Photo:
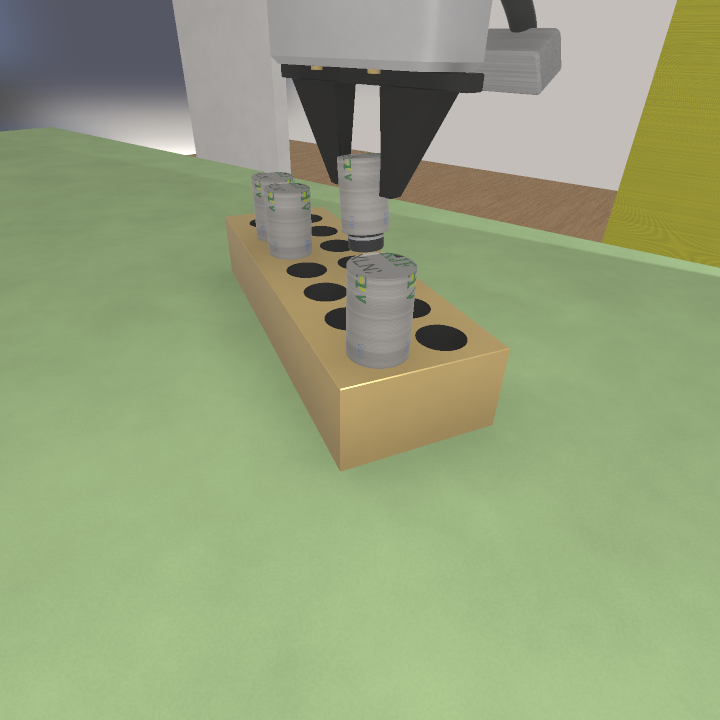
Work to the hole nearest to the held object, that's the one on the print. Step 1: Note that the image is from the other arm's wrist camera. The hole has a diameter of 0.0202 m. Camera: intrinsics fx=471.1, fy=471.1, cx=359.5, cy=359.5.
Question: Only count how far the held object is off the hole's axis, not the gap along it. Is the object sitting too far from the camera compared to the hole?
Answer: No

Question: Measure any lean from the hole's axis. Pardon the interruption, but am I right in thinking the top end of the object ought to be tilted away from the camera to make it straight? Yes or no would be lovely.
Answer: No

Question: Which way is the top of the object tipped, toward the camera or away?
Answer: away

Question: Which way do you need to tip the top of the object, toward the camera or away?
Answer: toward

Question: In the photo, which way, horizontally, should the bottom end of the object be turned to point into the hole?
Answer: Left

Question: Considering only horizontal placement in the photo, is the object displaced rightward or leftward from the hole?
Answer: It's displaced rightward.
